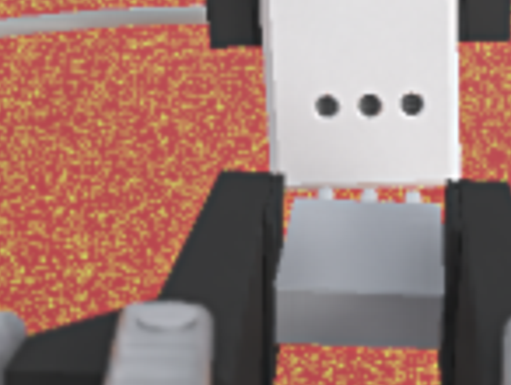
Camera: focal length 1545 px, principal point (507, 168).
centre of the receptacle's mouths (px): (369, 106)
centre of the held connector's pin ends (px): (369, 196)
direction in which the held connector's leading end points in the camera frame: [-0.05, -0.32, 0.95]
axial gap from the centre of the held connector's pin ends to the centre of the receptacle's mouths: 6.9 mm
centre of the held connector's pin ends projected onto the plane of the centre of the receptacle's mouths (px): (370, 177)
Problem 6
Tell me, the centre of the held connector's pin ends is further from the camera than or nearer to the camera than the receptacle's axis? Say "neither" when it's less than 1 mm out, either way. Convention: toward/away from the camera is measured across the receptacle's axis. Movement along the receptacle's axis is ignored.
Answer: further
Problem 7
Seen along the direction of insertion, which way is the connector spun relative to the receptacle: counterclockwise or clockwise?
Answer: It's spun clockwise.
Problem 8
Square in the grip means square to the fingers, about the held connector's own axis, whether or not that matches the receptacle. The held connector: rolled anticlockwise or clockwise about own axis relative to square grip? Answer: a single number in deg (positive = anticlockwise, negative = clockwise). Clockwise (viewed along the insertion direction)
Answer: 0.0
